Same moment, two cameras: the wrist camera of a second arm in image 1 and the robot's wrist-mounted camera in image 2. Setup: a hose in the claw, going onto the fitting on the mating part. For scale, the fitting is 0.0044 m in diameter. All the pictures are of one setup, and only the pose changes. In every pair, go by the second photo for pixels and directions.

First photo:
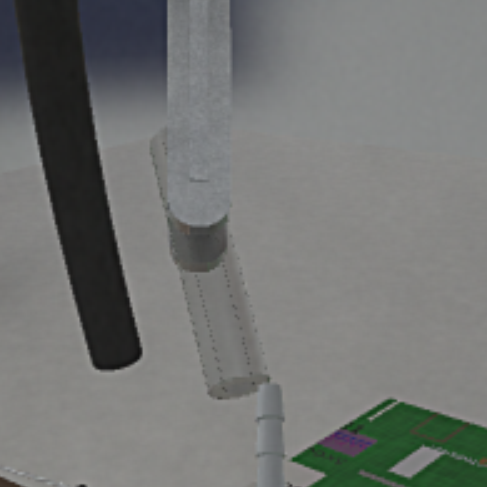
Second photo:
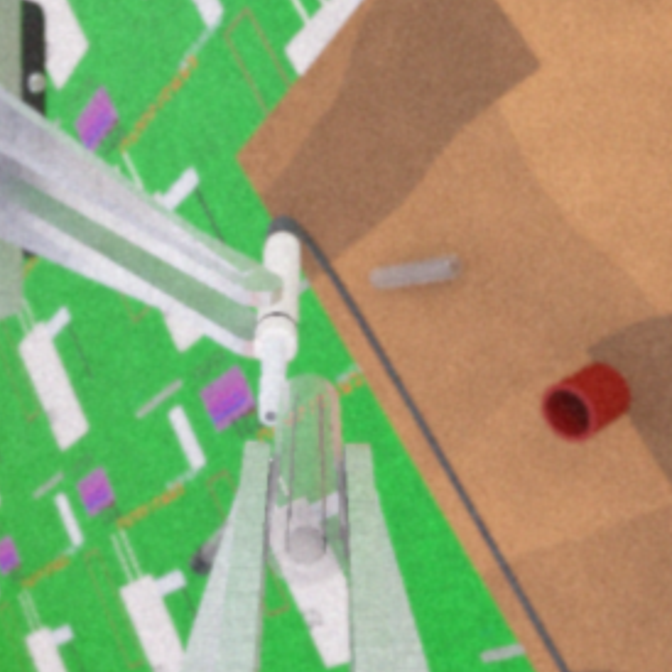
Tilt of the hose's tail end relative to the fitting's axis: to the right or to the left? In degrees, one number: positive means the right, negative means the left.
-1

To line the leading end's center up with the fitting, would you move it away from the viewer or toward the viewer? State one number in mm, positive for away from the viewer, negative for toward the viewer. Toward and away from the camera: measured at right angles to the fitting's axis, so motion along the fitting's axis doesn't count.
4

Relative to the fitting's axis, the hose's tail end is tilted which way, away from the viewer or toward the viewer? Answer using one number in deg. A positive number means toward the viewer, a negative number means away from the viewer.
13

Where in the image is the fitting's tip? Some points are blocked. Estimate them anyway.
[270, 416]

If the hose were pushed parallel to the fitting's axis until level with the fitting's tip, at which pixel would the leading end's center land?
[308, 395]

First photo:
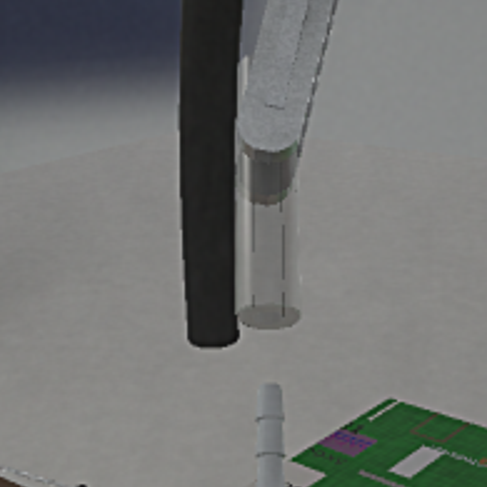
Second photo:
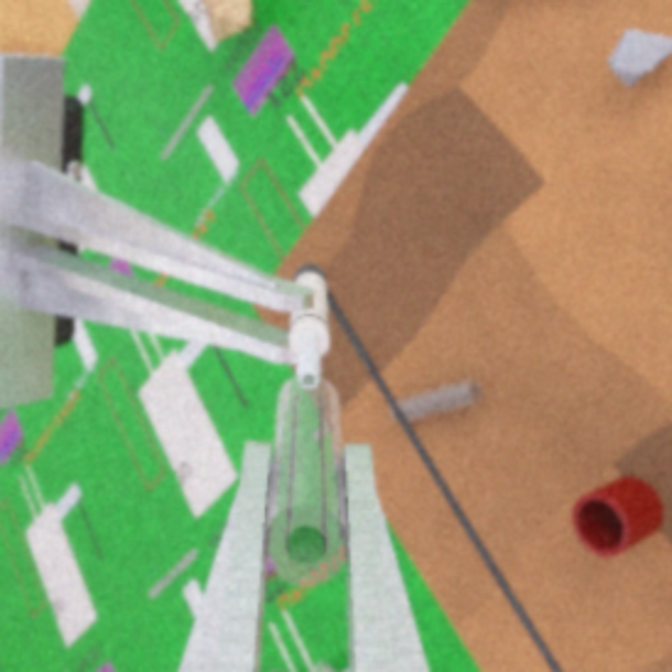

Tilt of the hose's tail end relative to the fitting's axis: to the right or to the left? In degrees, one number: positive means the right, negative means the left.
0

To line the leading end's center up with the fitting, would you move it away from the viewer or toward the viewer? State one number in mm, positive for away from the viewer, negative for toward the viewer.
0

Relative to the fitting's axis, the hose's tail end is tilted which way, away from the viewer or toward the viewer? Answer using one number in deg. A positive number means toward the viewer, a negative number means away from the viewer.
0

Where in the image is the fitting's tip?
[308, 379]

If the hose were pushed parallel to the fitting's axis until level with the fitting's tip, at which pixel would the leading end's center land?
[308, 379]

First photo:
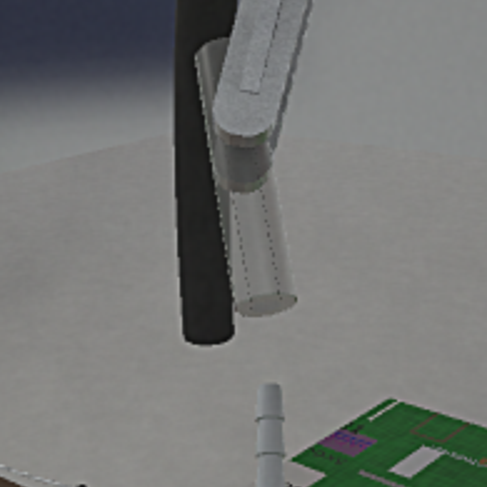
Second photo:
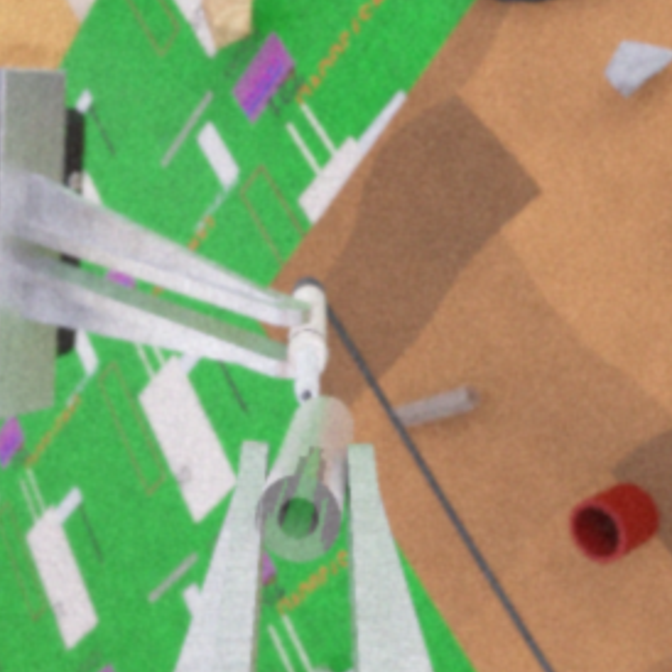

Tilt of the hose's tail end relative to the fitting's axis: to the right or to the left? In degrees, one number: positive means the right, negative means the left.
-4

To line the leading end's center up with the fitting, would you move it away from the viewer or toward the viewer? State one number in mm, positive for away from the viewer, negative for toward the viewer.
0

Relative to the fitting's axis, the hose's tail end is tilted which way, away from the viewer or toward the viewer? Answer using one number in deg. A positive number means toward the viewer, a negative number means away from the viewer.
9

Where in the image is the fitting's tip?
[306, 396]

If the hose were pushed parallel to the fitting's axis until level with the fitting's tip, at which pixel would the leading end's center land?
[322, 395]

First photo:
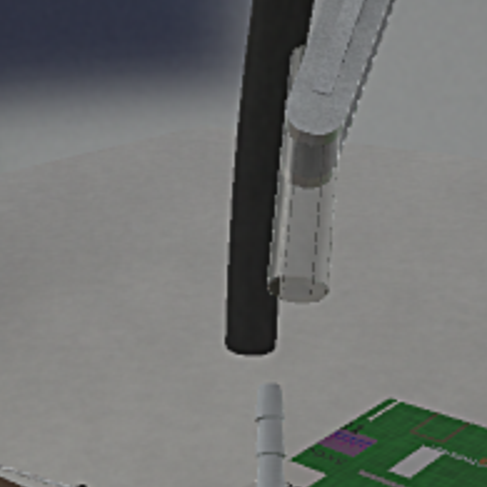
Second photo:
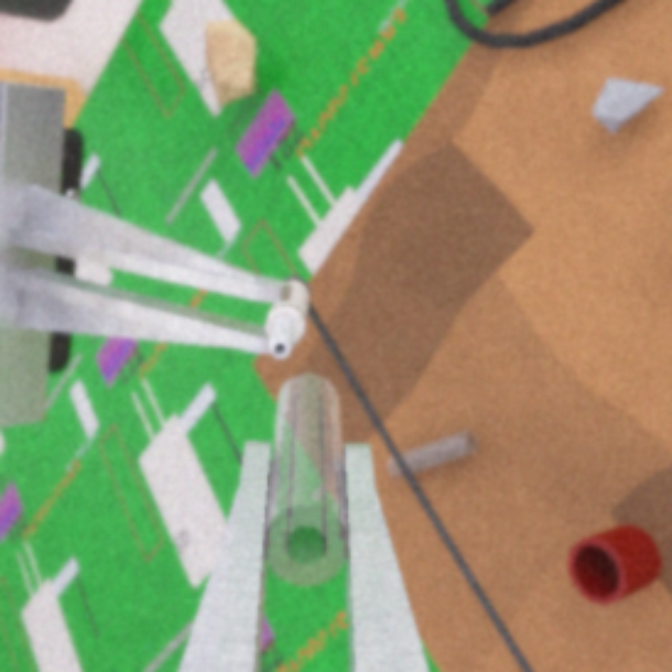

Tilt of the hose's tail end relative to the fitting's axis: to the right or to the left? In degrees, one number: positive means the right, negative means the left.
1

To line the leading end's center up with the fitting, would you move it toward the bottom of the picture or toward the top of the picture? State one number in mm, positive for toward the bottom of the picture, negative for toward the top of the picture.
-5

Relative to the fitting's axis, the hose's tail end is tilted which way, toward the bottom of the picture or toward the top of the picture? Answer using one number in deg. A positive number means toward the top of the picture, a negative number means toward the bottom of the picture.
-6

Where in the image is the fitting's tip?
[280, 349]

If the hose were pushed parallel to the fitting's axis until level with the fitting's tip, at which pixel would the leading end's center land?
[310, 376]

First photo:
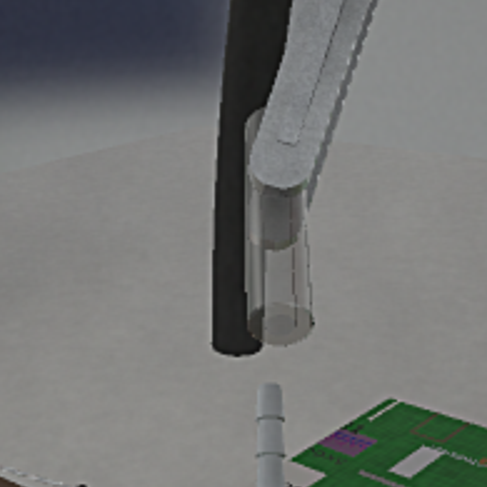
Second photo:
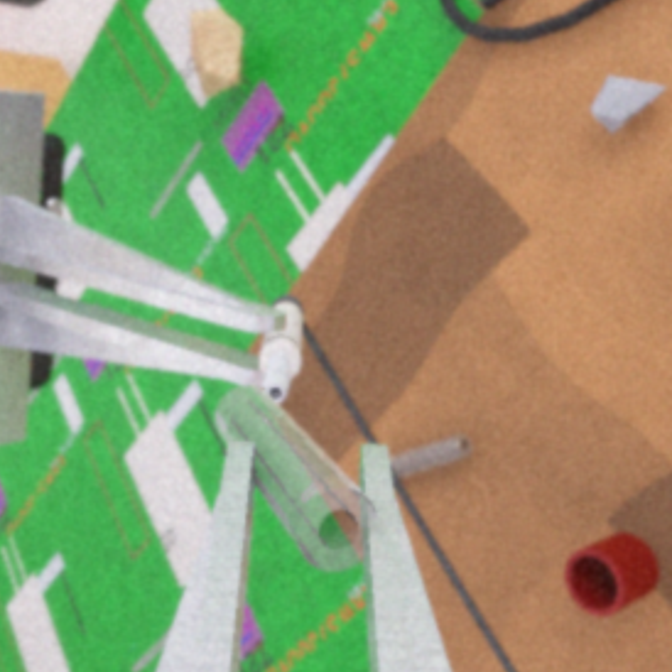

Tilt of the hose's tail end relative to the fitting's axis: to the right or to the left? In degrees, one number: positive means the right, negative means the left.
17

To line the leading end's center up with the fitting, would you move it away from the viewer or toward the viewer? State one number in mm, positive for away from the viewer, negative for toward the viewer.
-2

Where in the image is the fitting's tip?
[275, 393]

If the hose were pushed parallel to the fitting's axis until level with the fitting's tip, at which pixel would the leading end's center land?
[248, 401]
